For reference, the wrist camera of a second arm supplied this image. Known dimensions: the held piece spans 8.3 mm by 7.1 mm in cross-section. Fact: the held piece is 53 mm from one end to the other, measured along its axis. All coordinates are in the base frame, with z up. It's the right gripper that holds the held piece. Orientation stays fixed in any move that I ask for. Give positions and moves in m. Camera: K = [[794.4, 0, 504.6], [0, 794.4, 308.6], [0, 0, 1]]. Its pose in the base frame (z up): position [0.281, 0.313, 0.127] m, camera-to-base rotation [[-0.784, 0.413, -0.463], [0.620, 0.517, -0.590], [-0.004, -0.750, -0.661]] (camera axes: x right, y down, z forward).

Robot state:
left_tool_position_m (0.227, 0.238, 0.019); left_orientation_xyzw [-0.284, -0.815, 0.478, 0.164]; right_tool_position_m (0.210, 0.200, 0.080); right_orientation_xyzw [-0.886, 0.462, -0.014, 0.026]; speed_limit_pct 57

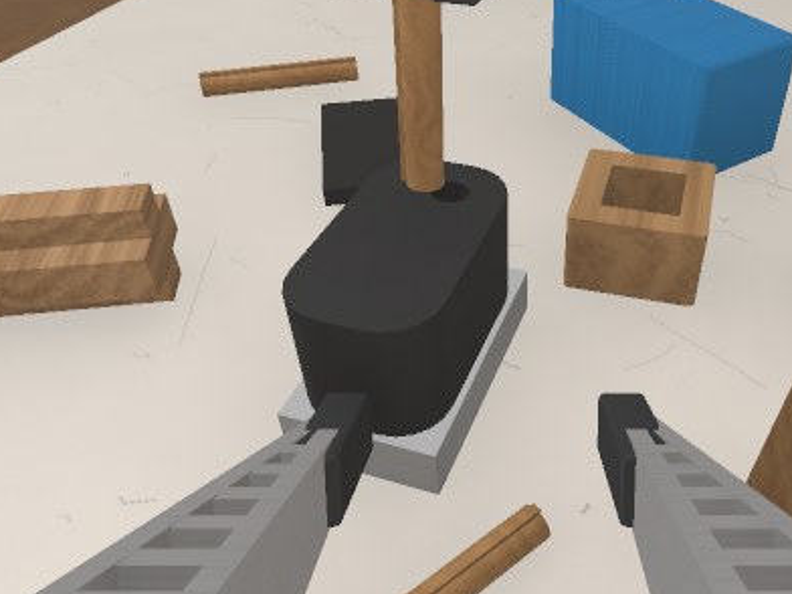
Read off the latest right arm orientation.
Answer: [-0.886, 0.462, -0.014, 0.026]

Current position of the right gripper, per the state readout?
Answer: (0.210, 0.200, 0.080)

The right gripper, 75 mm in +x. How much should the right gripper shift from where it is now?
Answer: (0.075, 0.000, 0.000)
